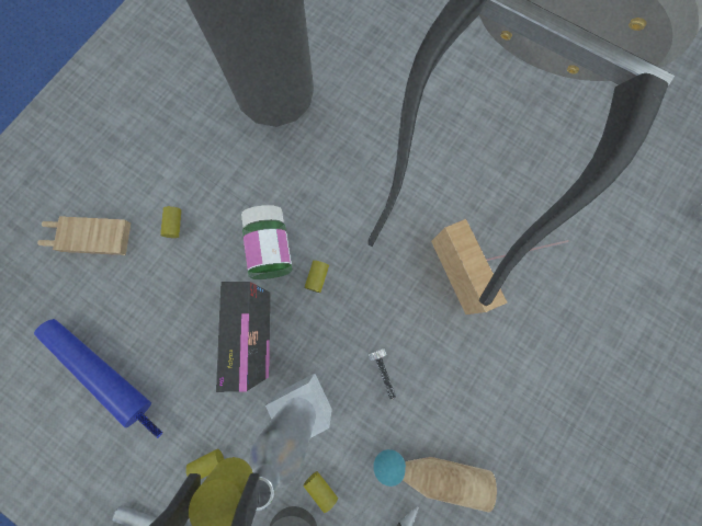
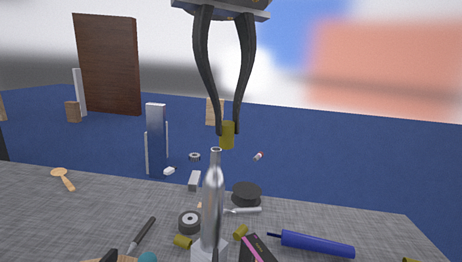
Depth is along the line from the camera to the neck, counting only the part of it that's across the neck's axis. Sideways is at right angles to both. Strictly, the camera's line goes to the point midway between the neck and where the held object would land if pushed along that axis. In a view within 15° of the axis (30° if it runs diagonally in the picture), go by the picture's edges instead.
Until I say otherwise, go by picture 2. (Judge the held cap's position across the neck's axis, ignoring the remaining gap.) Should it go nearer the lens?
No
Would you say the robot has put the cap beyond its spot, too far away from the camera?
No
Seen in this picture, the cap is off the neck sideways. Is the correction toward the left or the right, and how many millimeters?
Toward the left, 9.8 mm
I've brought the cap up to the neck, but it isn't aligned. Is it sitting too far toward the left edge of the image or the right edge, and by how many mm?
The right edge, 9.8 mm
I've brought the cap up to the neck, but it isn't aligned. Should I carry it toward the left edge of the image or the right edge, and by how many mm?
The left edge, 9.8 mm
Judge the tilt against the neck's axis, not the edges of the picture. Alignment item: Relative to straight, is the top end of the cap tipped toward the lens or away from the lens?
The top end is tipped 5.2° toward the lens.
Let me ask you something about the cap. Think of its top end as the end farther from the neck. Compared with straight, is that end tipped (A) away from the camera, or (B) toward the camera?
B
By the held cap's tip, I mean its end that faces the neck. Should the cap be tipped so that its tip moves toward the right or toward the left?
Its tip should move toward the left.
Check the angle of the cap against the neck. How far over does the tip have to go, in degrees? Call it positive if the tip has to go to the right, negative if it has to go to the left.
-3.3°
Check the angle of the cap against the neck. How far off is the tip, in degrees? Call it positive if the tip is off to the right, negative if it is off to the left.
+3.3°
